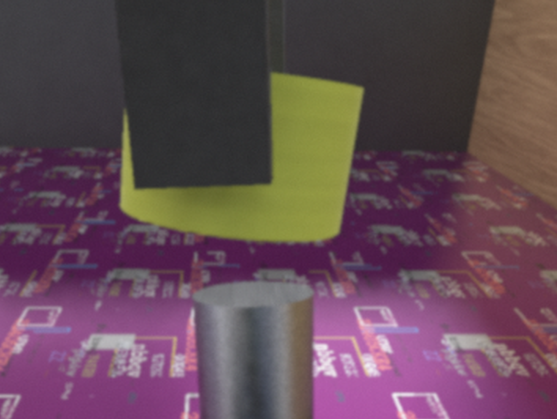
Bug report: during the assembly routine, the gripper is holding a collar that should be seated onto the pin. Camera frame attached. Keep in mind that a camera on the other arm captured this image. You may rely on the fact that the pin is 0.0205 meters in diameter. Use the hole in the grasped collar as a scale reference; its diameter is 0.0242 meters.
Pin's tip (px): [252, 293]
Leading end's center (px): [230, 218]
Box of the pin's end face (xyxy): [192, 281, 313, 307]
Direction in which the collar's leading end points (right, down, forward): [-0.11, 0.92, 0.38]
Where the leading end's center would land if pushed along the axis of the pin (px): [233, 299]
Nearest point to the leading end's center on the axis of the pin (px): [250, 214]
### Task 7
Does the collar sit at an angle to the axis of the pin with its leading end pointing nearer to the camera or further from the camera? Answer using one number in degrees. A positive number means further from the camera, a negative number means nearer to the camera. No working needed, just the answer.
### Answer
4
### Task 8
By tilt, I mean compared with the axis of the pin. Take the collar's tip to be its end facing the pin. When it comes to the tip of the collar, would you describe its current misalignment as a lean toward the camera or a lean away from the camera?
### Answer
Away
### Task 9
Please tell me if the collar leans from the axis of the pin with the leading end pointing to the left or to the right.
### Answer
Left
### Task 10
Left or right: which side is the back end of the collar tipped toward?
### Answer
Right
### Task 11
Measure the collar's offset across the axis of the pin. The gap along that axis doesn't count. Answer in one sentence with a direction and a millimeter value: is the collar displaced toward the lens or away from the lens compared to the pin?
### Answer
It is displaced 4.4 mm toward the lens.
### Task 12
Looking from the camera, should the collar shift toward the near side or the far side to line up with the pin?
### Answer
Far side
